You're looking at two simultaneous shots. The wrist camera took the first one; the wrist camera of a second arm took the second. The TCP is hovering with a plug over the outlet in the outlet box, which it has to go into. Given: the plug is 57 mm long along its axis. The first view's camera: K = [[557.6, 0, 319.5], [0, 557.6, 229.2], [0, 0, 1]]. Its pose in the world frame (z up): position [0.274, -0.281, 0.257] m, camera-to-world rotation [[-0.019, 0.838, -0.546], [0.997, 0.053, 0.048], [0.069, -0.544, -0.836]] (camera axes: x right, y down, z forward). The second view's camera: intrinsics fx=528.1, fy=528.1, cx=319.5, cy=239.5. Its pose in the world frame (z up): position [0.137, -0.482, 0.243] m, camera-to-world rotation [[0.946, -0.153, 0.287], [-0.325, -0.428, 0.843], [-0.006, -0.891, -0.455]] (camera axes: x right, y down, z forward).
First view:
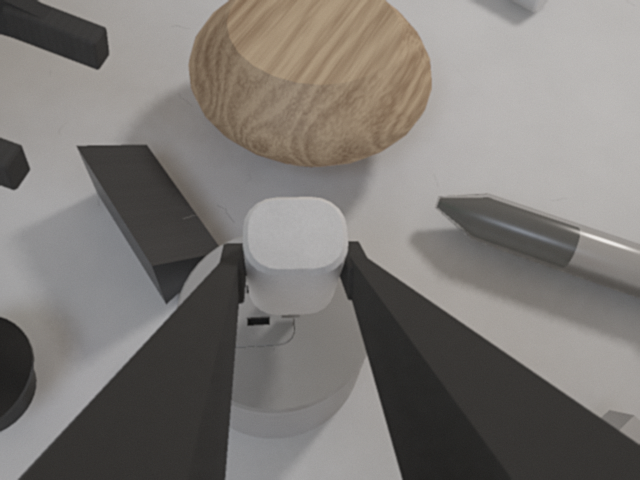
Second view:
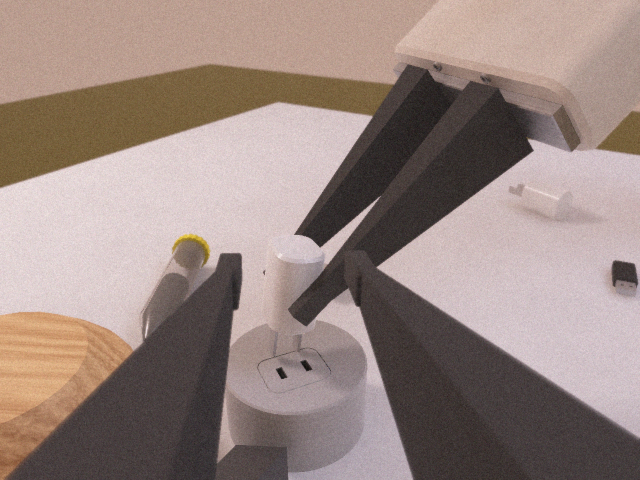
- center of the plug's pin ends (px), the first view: (289,298)
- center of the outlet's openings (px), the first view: (257,304)
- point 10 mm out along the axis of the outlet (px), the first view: (257,292)
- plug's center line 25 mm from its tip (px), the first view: (292,274)
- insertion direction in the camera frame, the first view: [-0.07, 0.54, 0.84]
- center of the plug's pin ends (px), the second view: (284,351)
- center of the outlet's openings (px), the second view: (294,369)
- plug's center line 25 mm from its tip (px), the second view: (289,307)
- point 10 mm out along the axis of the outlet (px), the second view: (293,352)
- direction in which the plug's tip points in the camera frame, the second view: [-0.13, 0.91, 0.40]
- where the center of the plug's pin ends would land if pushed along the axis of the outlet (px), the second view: (284,355)
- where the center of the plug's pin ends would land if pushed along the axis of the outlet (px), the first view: (289,301)
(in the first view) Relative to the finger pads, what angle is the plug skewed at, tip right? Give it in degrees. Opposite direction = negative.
0
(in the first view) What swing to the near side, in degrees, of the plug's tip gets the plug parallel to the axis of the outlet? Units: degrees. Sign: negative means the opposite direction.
8
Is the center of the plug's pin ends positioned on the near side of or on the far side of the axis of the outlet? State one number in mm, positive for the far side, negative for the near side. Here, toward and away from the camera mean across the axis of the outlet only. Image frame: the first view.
1.0
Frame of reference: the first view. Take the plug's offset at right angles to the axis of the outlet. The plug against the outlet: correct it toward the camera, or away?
toward the camera
